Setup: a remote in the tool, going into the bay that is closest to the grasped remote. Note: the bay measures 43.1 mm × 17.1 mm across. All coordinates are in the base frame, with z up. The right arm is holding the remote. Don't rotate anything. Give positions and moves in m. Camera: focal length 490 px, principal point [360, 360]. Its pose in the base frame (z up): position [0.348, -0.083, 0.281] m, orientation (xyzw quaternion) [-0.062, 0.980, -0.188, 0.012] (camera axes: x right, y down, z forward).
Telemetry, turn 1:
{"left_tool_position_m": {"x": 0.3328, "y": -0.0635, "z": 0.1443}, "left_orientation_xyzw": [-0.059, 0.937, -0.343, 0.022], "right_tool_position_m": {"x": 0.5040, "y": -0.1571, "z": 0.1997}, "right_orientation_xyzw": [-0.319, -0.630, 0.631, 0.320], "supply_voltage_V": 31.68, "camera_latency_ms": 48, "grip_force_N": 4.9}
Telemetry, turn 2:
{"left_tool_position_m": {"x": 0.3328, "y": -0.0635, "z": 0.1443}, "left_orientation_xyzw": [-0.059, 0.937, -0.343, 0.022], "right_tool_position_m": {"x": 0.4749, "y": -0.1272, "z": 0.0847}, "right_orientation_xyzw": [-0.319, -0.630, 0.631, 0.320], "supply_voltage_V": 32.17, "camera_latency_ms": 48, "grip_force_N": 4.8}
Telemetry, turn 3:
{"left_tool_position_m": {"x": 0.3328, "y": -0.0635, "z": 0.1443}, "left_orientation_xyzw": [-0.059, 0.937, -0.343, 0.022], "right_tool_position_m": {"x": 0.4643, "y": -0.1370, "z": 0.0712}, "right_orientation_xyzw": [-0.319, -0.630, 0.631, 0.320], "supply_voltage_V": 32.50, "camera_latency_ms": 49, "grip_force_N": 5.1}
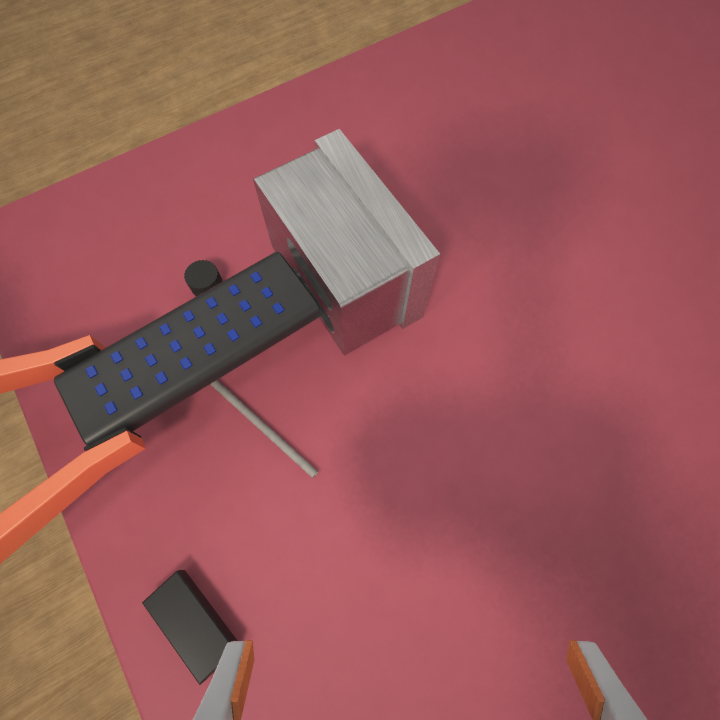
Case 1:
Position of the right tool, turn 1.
{"x": 0.5040, "y": -0.1571, "z": 0.1997}
